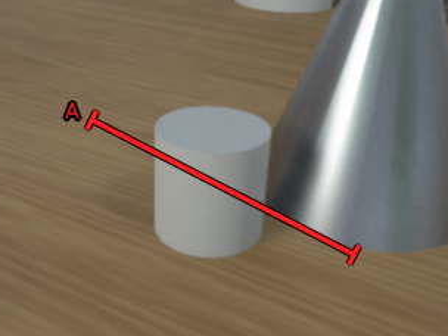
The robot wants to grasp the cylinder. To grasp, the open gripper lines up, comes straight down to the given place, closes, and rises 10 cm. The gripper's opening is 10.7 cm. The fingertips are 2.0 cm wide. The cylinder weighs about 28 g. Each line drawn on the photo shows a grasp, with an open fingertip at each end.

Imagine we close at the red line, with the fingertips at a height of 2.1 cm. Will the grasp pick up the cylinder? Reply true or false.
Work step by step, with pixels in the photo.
Open fingertips: (91, 120) and (353, 254)
Way in: clear.
The fingers overlap it by 1.3 cm from their tips.
Width at the pads: 3.3 cm
Once gripped, the pads press on it head-on.
Weight: about 28 g
Center of mass: (210, 178), 0.7 cm horizontally from the middle of where it's gripped
The pads can hold that.
Answer: true
